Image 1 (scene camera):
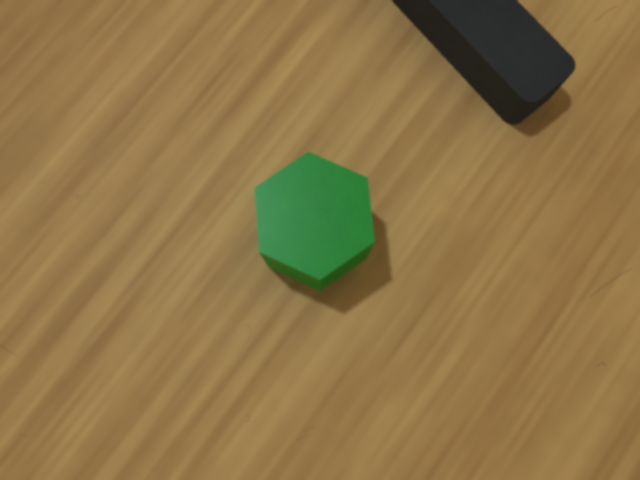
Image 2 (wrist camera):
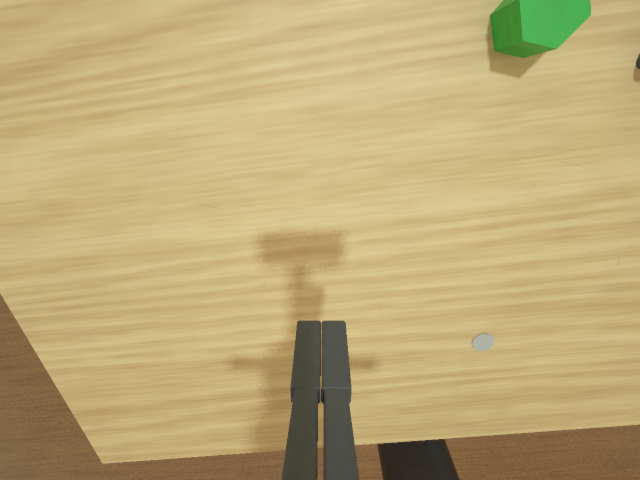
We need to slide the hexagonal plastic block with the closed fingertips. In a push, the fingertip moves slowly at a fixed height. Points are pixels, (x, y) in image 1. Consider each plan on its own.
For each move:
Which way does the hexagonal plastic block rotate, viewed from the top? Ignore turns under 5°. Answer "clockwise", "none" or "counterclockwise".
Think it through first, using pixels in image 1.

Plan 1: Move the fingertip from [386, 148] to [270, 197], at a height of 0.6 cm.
Center of mass: [314, 225]
Looking along the push, its line passes 1.7 cm right of the center of mass.
Pushing on the right turns it counterclockwise.
Answer: counterclockwise

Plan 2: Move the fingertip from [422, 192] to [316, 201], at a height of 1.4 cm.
Center of mass: [314, 225]
Looking along the push, its line passes 0.8 cm right of the center of mass.
Pushing on the right turns it counterclockwise.
Answer: counterclockwise

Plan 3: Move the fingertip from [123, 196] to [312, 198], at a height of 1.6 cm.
Center of mass: [314, 225]
Looking along the push, its line passes 0.9 cm left of the center of mass.
Pushing on the left turns it clockwise.
Answer: clockwise
